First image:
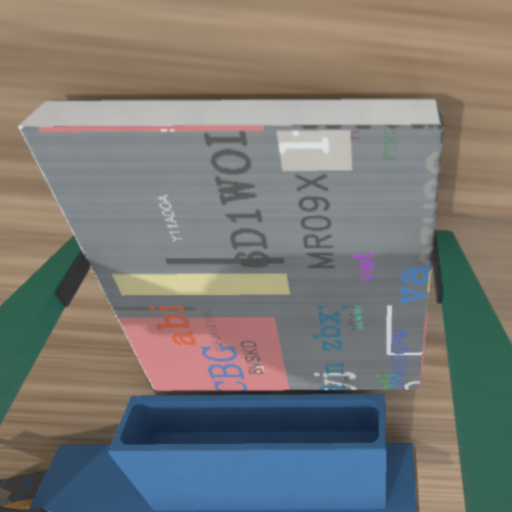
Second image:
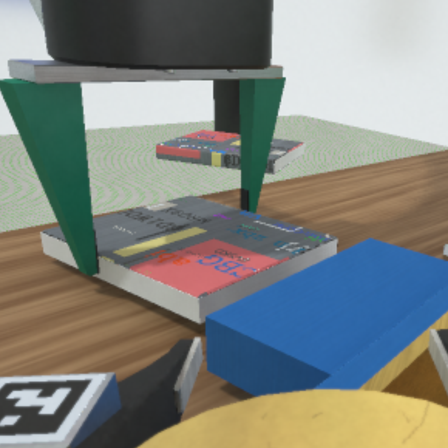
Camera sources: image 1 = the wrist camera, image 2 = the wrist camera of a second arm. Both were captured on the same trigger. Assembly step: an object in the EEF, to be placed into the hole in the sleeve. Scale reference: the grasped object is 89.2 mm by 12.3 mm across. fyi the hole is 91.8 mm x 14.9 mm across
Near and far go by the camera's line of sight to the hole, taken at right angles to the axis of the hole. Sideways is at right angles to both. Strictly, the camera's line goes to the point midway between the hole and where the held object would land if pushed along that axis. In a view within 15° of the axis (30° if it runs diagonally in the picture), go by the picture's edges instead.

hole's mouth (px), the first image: (252, 421)
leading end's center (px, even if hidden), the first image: (289, 373)
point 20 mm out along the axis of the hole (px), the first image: (243, 394)
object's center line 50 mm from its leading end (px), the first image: (270, 276)
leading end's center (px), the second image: (279, 274)
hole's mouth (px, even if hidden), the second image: (301, 292)
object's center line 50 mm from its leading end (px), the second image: (198, 246)
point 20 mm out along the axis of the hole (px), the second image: (261, 277)
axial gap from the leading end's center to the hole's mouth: 24 mm
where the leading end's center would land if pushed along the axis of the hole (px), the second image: (323, 291)
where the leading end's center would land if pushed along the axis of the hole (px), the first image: (297, 406)

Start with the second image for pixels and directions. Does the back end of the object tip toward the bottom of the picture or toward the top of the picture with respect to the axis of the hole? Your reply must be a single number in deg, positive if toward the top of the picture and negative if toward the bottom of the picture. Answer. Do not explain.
-1

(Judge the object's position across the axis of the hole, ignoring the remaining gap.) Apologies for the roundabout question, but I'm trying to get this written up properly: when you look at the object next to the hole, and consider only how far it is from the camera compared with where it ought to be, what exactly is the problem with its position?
It's too far from the camera

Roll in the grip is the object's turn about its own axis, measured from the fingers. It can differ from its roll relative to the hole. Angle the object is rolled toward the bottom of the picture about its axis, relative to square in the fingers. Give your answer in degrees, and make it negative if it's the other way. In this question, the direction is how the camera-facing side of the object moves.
0

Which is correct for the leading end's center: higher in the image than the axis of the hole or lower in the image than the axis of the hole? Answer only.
higher

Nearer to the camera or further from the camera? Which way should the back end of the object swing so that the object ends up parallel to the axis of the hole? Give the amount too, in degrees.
nearer, 1 degree

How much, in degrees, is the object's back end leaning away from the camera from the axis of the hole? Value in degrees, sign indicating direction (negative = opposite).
+1

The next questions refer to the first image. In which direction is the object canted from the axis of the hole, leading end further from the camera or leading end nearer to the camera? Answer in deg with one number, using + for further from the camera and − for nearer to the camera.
-1
